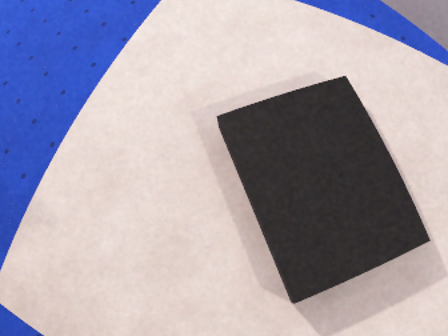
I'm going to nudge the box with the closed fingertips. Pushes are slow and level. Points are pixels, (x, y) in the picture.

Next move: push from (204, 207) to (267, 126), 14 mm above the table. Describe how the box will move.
It slides, and turns clockwise by about 25° (seen from above).
